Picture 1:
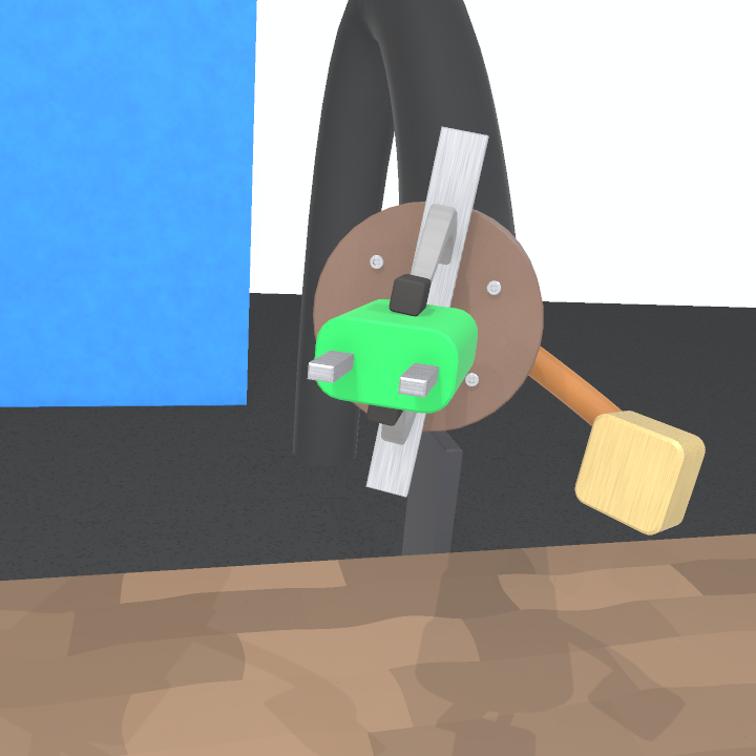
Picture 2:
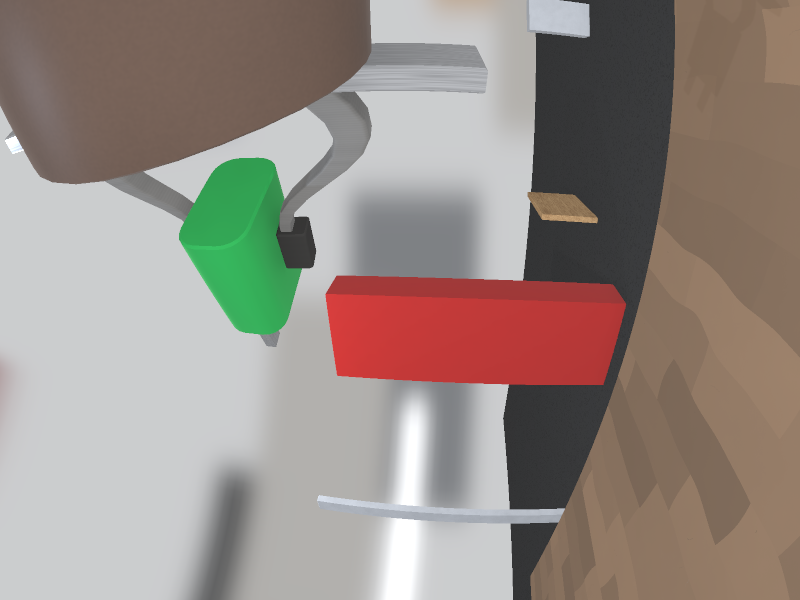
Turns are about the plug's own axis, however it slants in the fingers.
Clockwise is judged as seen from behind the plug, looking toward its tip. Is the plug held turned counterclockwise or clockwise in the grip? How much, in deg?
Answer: 6 degrees clockwise
